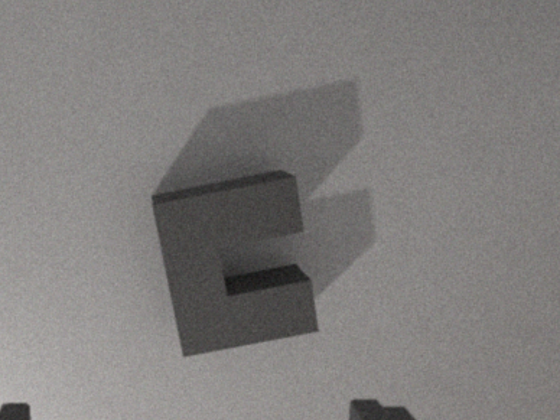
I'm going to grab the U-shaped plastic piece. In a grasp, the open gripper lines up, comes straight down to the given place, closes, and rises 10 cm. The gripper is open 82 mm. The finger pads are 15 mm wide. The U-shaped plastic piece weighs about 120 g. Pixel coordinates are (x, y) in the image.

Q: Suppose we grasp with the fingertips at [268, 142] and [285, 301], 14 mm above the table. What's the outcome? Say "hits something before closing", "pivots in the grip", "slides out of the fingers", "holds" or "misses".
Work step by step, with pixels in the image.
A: Way in: a finger hits the U-shaped plastic piece at [276, 317].
Answer: hits something before closing
